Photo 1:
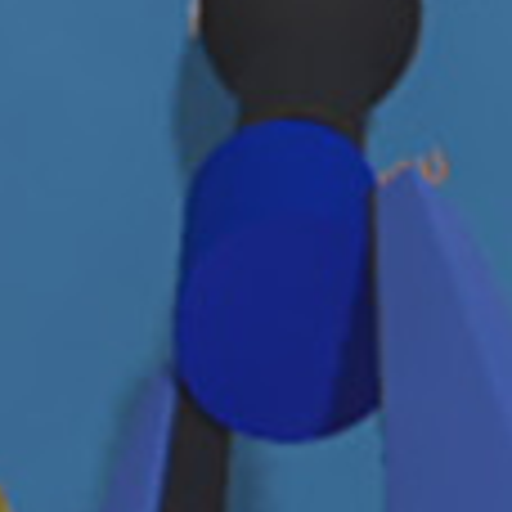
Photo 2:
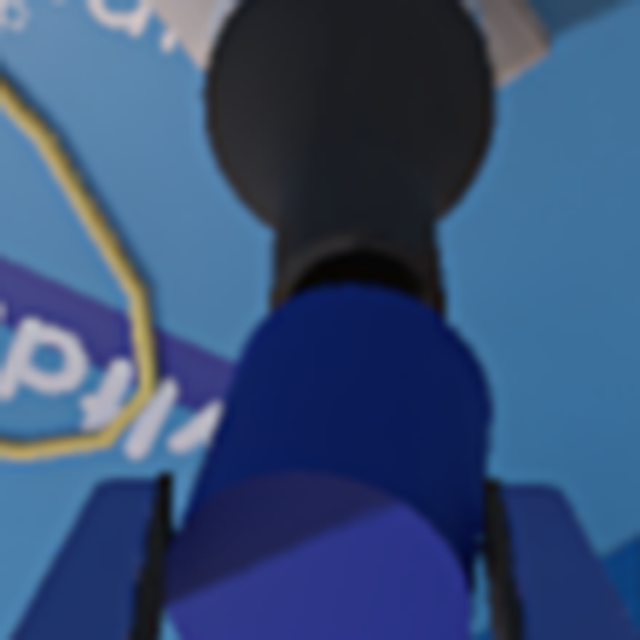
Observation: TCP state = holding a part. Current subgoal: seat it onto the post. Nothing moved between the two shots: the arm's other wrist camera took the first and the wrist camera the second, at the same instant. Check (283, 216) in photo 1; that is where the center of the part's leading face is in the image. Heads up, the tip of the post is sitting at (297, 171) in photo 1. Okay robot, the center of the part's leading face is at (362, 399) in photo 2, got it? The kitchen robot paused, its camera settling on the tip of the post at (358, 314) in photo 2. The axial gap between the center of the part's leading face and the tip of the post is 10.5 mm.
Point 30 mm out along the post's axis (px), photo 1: (283, 349)
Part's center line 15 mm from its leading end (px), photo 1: (290, 287)
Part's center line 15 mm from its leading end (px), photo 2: (333, 527)
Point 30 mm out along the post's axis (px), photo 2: (367, 550)
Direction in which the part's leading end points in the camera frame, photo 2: [0.15, -0.32, 0.94]
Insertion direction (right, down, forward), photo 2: [-0.02, -0.29, 0.96]
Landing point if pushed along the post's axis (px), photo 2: (359, 327)
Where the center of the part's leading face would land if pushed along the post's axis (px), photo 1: (288, 163)

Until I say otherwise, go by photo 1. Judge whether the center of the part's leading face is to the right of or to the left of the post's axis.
Left

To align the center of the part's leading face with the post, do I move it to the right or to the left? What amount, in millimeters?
1.0 mm right

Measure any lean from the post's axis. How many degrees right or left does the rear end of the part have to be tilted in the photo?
5° left.

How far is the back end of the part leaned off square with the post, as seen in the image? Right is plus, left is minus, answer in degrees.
5°

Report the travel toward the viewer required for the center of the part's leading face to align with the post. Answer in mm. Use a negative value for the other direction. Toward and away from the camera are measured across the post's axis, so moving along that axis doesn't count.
-0.8

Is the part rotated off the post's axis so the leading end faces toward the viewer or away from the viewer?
Away

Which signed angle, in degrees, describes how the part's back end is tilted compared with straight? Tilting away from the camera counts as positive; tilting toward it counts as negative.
-8°
